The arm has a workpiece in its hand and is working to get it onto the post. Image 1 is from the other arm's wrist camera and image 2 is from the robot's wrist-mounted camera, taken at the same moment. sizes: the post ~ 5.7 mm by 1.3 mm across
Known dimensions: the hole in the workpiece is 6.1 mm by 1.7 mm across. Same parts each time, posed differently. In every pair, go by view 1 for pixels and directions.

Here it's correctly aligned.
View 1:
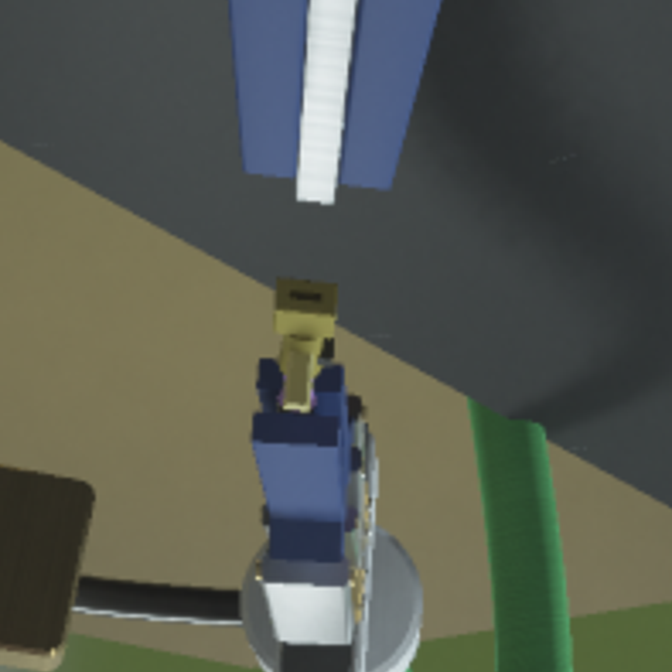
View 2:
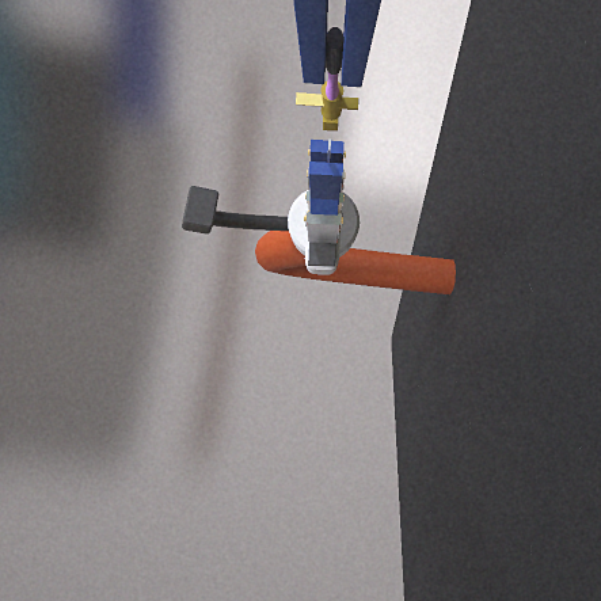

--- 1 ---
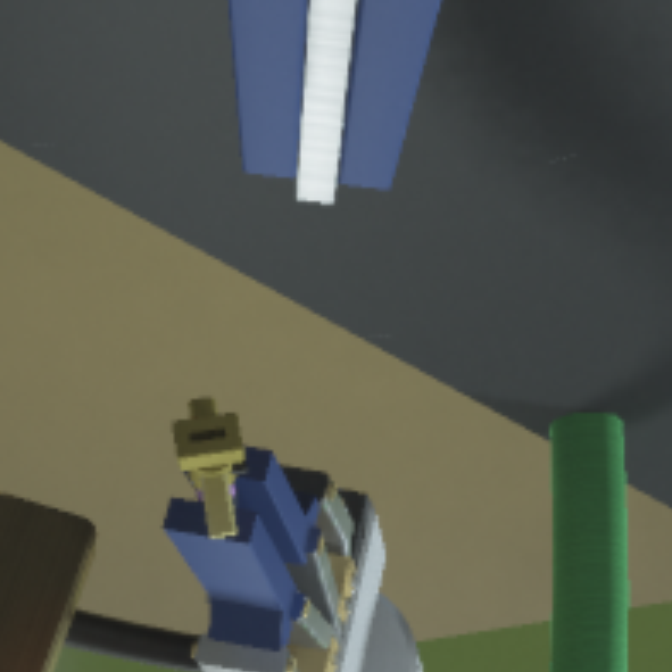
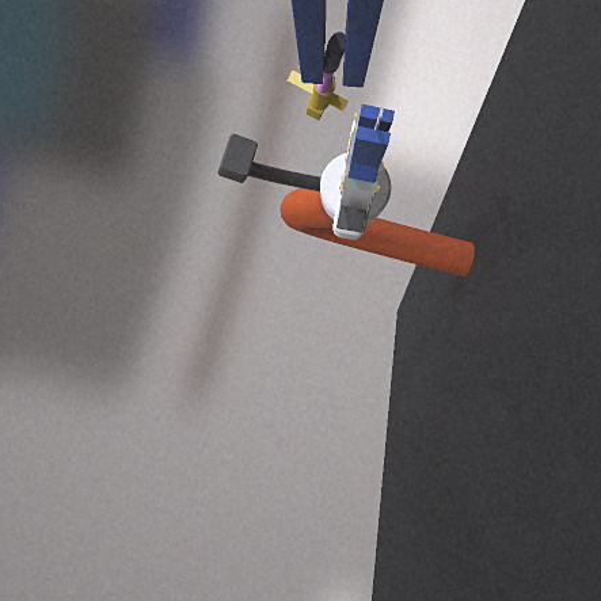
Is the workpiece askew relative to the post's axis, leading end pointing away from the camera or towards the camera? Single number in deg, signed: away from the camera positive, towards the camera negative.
-7
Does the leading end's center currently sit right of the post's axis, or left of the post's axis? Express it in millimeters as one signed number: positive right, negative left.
-17
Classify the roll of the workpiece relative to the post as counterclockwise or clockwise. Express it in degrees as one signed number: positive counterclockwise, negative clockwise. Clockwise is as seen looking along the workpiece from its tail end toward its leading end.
-15
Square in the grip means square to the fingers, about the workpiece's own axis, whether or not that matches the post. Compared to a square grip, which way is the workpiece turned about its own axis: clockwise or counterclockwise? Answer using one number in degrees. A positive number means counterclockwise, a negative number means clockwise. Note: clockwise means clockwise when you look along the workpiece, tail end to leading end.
-23
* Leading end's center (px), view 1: [207, 435]
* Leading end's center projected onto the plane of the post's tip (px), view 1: [200, 364]
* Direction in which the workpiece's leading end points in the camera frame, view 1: [0.13, -0.16, -0.98]

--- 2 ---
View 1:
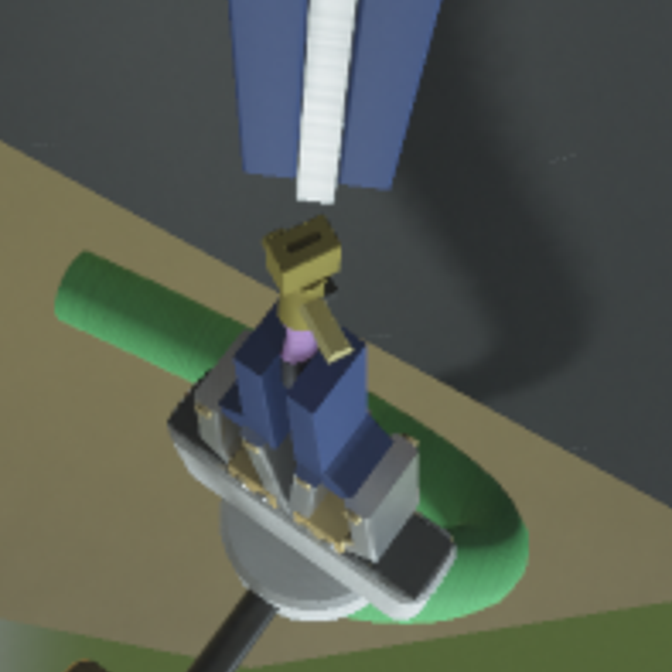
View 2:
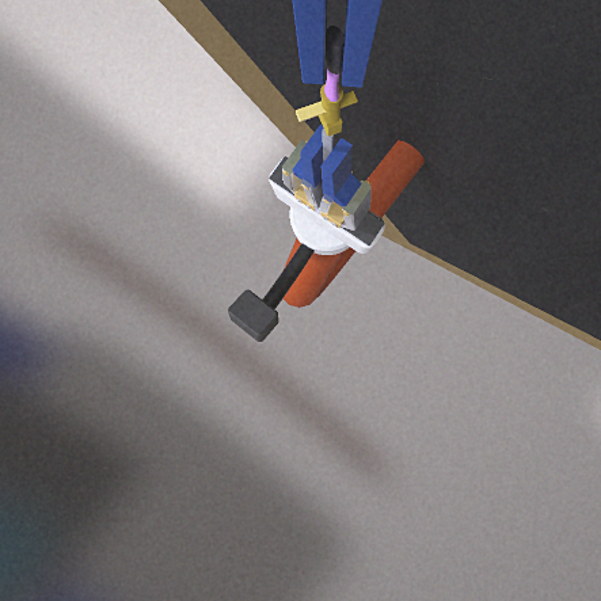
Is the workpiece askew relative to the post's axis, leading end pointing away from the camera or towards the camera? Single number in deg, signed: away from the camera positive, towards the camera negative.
-4
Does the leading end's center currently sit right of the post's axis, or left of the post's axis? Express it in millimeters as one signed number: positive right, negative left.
-1
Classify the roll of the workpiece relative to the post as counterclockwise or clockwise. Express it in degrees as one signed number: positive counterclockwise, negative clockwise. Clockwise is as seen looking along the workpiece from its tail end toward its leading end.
-33
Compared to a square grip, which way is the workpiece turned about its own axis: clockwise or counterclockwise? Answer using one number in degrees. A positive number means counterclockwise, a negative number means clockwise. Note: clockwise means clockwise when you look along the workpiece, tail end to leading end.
26
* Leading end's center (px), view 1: [303, 242]
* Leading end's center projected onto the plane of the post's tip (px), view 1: [307, 197]
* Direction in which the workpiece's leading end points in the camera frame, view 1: [0.11, -0.22, -0.97]
